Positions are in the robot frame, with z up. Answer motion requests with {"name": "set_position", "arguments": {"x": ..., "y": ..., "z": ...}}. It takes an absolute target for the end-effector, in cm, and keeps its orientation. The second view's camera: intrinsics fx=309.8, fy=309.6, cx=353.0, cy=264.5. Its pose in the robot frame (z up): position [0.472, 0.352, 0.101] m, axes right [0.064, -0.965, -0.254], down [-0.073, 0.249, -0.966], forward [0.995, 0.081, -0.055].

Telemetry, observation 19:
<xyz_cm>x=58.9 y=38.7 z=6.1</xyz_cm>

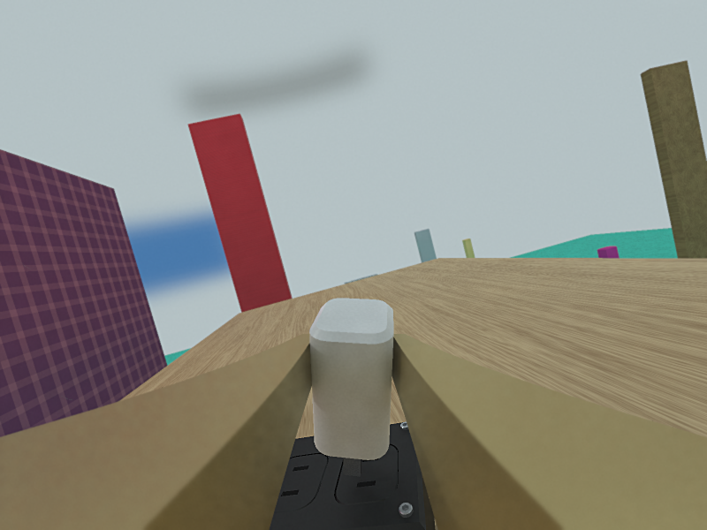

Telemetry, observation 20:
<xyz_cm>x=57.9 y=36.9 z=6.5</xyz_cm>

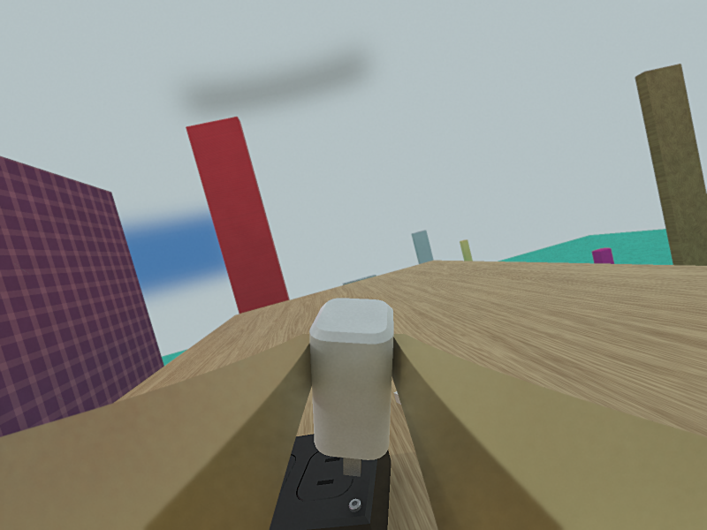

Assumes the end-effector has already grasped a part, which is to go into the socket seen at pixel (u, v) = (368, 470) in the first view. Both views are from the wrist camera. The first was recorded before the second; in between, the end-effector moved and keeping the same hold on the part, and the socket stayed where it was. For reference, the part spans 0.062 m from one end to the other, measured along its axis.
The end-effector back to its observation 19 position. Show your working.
Now at x=57.9 y=36.9 z=6.5
Move by x=1.0 y=1.8 z=-0.4
x: 57.9 + 1.0 = 58.9
y: 36.9 + 1.8 = 38.7
z: 6.5 - 0.4 = 6.1
Final answer: {"name": "set_position", "arguments": {"x": 58.9, "y": 38.7, "z": 6.1}}
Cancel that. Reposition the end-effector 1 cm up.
{"name": "set_position", "arguments": {"x": 57.9, "y": 36.9, "z": 7.5}}
